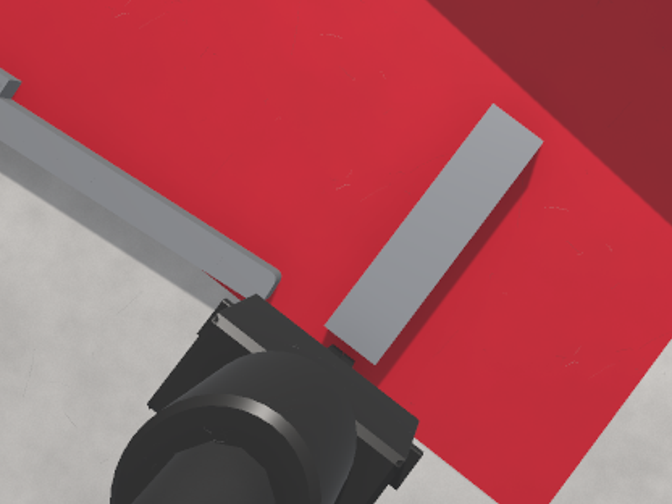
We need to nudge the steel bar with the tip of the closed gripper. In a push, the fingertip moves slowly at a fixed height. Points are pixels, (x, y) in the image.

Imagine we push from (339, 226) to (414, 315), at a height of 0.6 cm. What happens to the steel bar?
It slides, and turns counterclockwise by about 30° (seen from above).
